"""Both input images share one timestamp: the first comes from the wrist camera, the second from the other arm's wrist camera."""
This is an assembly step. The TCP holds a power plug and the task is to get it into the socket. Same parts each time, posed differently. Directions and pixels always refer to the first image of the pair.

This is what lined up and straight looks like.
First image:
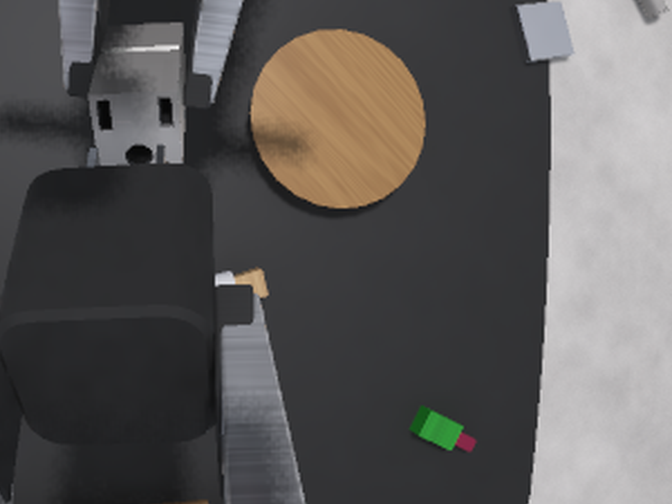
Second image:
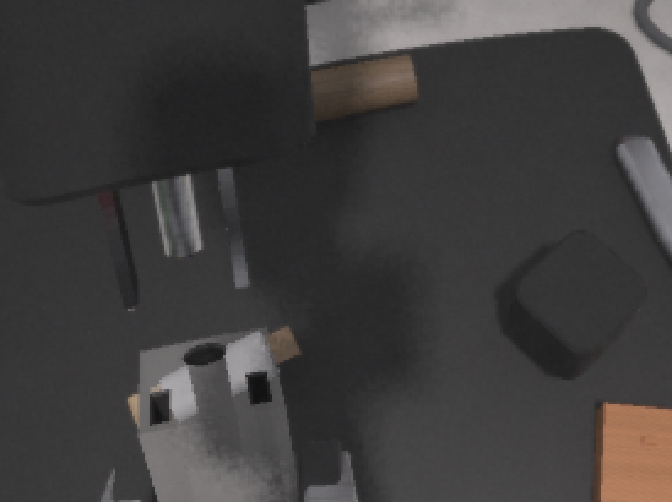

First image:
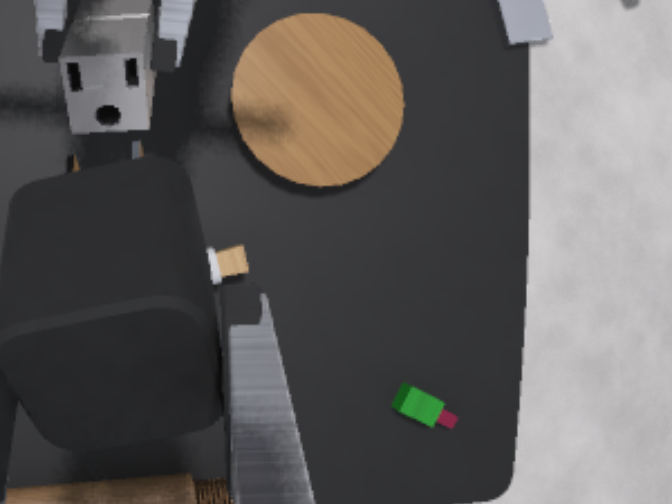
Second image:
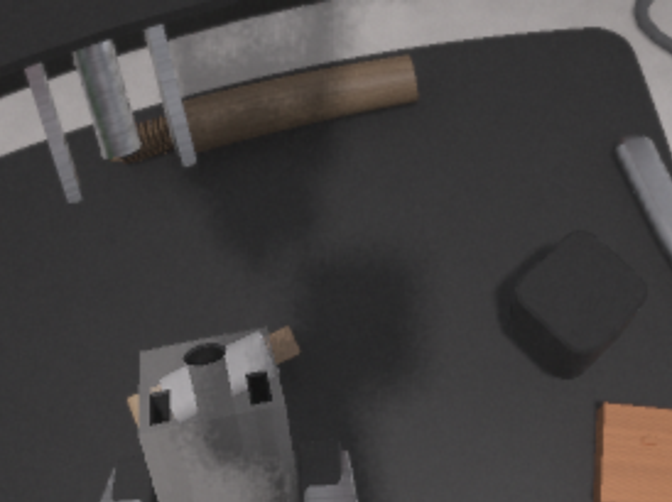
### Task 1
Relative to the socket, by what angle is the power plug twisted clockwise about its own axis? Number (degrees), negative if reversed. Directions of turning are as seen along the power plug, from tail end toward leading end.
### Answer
-8
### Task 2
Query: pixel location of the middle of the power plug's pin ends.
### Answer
(113,179)

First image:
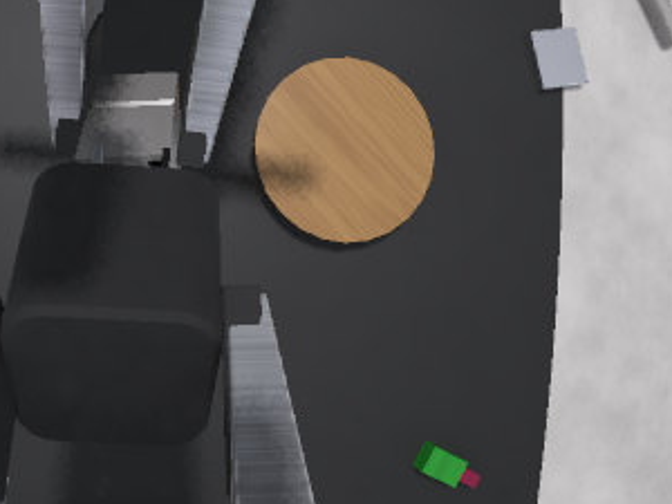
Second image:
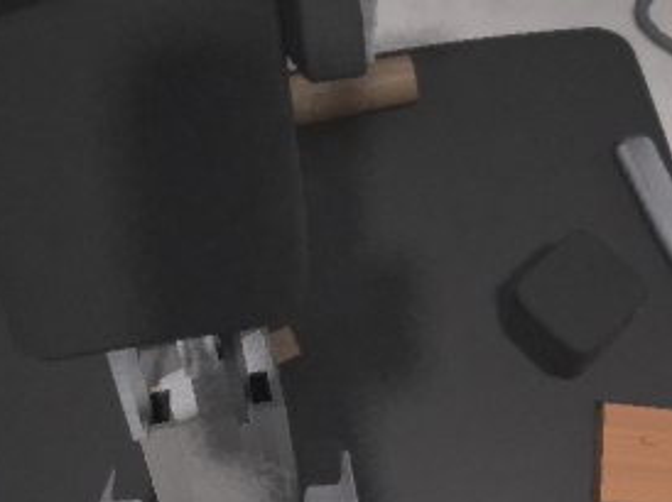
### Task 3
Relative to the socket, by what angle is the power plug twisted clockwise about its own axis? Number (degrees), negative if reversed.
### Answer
8
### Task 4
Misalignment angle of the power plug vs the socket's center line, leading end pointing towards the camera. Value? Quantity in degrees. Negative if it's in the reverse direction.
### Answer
0
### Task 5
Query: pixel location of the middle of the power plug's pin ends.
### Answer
(131,178)

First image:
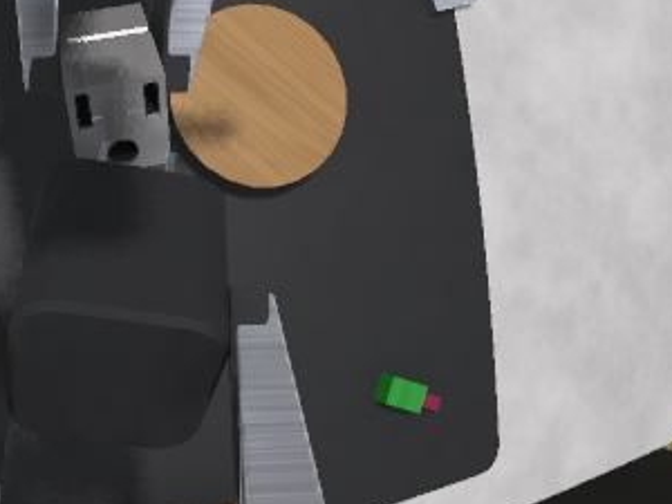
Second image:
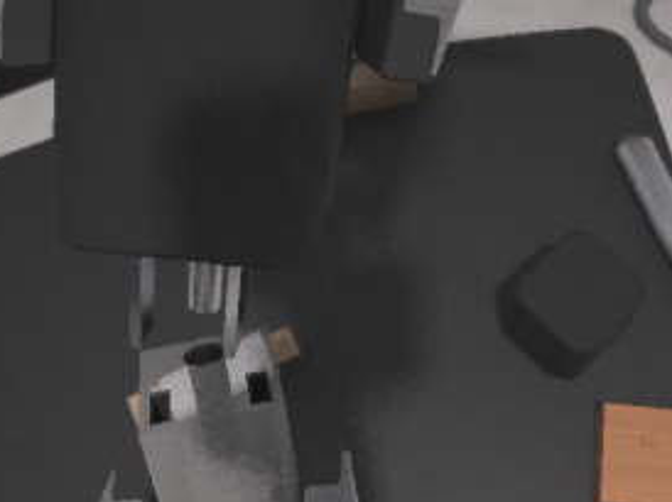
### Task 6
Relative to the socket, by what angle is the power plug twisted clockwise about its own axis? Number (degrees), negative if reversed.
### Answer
15
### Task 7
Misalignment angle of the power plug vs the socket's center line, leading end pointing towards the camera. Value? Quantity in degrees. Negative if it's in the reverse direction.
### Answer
-2
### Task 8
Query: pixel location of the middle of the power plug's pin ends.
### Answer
(131,178)
